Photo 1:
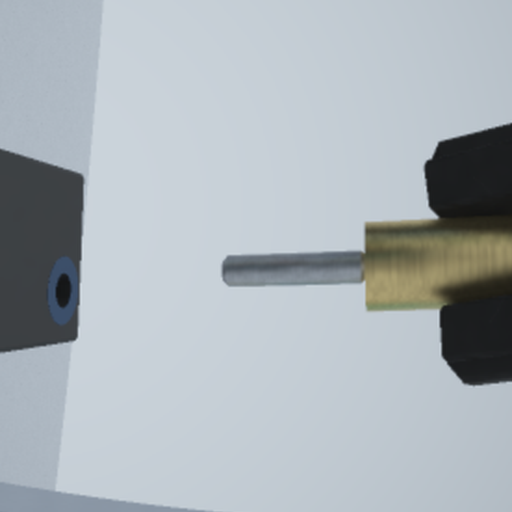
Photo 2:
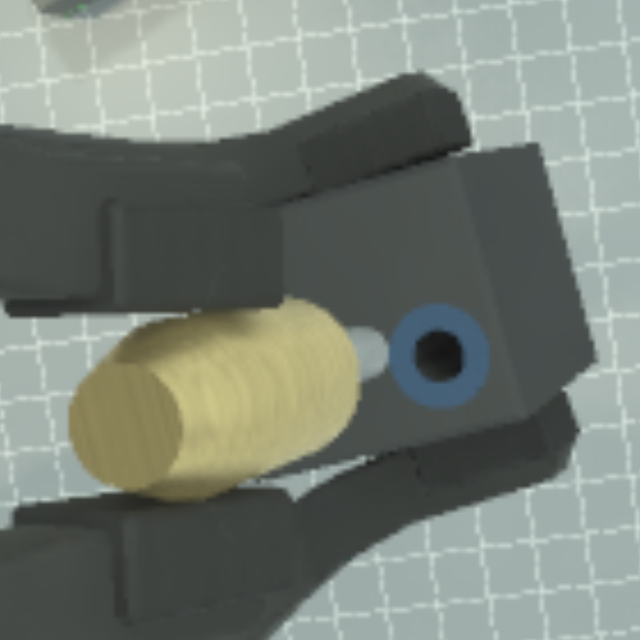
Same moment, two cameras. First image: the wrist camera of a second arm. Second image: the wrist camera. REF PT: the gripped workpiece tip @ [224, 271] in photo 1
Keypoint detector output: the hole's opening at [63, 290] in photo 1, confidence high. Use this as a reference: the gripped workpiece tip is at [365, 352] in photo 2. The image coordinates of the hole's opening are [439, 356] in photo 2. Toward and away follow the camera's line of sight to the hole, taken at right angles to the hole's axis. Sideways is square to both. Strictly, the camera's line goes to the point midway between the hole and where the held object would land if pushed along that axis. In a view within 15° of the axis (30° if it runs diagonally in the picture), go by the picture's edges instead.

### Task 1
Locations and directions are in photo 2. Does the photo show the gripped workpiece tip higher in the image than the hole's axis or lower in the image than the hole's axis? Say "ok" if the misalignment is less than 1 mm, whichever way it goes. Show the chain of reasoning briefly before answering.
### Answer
Tip at [365, 352], hole at [439, 356]
Gap along the axis ≈ 21.9 mm
Pushed straight in, it lands at [441, 316]
Its miss has a component of 34.5 px toward the top of the picture
Scale that way ≈ 11.32 px/mm
Offset = 34.5 / 11.32 = 3.0 mm
Final answer: higher
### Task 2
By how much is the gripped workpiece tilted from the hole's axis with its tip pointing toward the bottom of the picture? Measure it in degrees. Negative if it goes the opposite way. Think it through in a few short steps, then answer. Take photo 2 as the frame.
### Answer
Tip at [365, 352]
30 mm back along its center line: [216, 398]
If it were straight, that would be at [217, 421]
The difference has a component of 21.6 px toward the top of the picture
At about 16.35 px/mm, that's 21.6 / 16.35 = 1.3 mm
Its rear end leans asin(1.3 / 30) = 2° that way, so its tip points toward the bottom of the picture
Final answer: 2
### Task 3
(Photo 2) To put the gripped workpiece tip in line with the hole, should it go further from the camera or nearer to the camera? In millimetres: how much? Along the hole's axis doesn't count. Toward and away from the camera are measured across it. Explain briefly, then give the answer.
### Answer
Photo 2: tip at [365, 352], hole at [439, 356]
Photo 1: tip at [224, 271], hole at [63, 290]
Let g be the gap along the axis, d the offset away from photo 2's camera, and s the offset downward in photo 2
s ≈ -3.0 mm
In photo 2 it looks 4.8 mm out along the axis: 0.3 g + 0.95 d + 0.03 s = 4.8
In photo 1 it looks 20.1 mm out along the axis: 0.9 g - 0.43 d + 0.11 s = 20.1
Solving: g = 21.9 mm, d = -1.8 mm
Final answer: further, 1.8 mm
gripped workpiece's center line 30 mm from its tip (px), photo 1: [462, 262]
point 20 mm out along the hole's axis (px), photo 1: [206, 297]
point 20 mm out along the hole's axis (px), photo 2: [371, 393]
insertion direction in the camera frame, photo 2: [0.27, -0.11, 0.96]
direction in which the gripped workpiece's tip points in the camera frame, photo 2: [0.27, -0.07, 0.96]
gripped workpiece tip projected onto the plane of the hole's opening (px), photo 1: [68, 266]
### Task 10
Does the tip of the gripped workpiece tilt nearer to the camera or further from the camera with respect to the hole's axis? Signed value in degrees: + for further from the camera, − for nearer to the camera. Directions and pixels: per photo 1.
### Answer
-1
